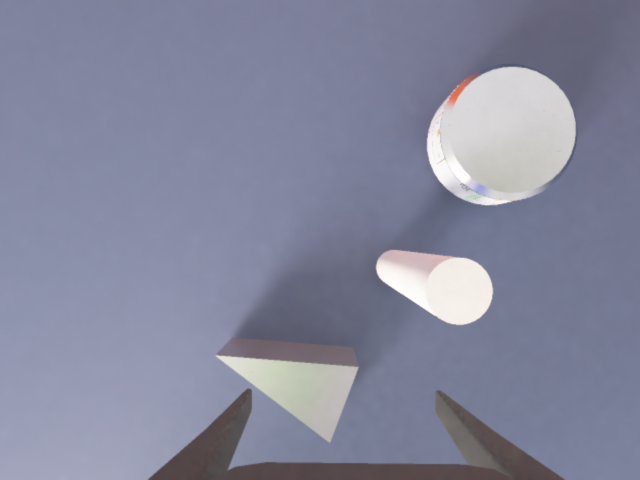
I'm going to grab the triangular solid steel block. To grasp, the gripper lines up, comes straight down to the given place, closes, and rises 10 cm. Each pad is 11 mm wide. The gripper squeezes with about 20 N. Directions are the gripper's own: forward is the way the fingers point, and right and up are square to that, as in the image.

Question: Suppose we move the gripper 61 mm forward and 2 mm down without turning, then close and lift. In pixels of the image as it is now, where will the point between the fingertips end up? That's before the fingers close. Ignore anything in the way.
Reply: (338, 359)

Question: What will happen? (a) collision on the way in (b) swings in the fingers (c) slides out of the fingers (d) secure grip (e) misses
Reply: a
